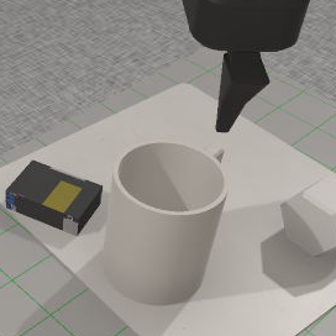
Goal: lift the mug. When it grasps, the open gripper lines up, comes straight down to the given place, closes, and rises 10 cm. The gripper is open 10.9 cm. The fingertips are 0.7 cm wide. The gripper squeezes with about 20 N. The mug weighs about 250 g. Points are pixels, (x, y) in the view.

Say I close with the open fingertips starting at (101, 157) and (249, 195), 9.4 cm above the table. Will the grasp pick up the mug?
Yes.
